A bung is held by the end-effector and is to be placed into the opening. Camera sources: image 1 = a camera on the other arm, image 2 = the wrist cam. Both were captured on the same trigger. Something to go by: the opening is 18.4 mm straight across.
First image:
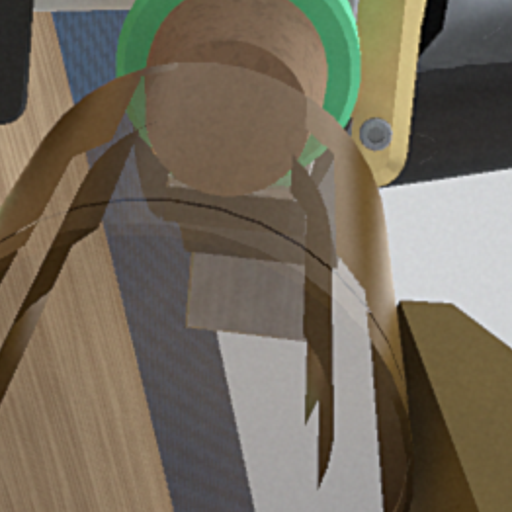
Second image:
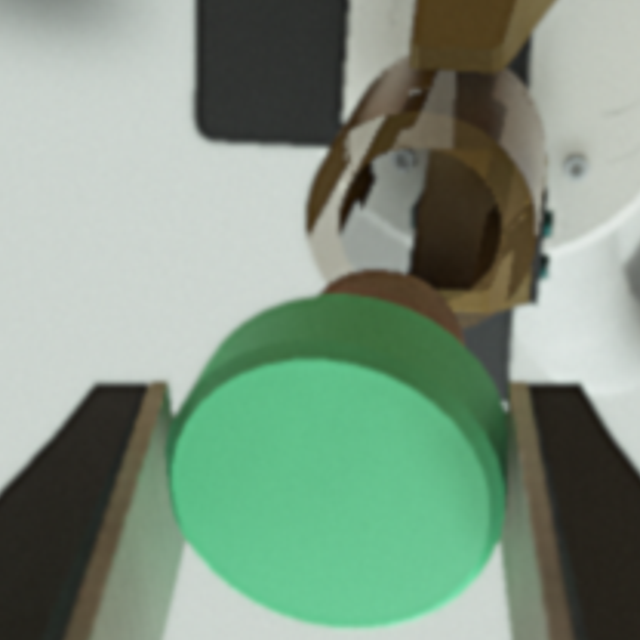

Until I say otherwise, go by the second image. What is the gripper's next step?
It's lined up and straight, so slide it straight in.
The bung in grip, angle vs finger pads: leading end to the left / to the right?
Right
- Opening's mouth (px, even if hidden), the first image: (199, 241)
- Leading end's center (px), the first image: (227, 119)
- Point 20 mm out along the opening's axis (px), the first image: (220, 146)
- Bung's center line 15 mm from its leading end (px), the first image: (236, 73)
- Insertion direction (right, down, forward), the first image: [-0.08, 0.28, -0.96]
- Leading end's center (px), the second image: (382, 345)
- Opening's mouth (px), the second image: (419, 229)
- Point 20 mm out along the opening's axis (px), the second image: (393, 307)
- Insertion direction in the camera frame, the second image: [0.15, -0.51, 0.85]
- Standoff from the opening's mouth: 28.0 mm
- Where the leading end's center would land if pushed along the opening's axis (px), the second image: (421, 229)
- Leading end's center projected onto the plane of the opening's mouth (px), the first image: (199, 243)
